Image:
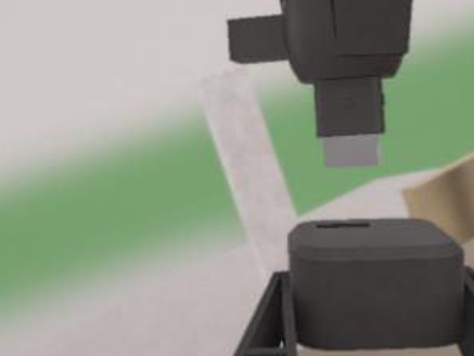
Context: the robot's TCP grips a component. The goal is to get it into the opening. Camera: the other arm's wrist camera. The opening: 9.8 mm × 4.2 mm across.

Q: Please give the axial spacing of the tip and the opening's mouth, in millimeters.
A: 10.9
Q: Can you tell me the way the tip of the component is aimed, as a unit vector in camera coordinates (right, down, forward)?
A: [0.06, 1.00, -0.02]
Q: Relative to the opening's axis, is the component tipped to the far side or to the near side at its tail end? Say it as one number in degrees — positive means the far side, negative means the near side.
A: 5
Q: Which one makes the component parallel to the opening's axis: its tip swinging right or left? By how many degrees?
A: 3° left
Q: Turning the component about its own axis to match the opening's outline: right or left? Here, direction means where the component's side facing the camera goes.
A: Right
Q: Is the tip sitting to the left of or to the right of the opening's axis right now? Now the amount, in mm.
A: 1.9 mm right
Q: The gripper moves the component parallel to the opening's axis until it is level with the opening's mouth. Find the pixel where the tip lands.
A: (353, 226)
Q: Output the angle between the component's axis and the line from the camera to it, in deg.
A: 89
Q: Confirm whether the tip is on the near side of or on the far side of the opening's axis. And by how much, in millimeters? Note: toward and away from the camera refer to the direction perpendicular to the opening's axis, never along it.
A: 0.8 mm to the near side
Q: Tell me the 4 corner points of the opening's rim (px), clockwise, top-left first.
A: (315, 224), (368, 222), (371, 227), (317, 228)
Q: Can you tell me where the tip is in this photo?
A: (352, 166)
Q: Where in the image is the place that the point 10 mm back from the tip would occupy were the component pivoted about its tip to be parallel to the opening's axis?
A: (351, 110)
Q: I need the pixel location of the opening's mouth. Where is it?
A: (343, 225)
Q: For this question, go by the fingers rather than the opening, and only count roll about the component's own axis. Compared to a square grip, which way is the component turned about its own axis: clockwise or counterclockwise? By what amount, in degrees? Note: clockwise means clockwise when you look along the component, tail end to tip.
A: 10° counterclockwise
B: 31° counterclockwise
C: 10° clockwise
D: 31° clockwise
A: D
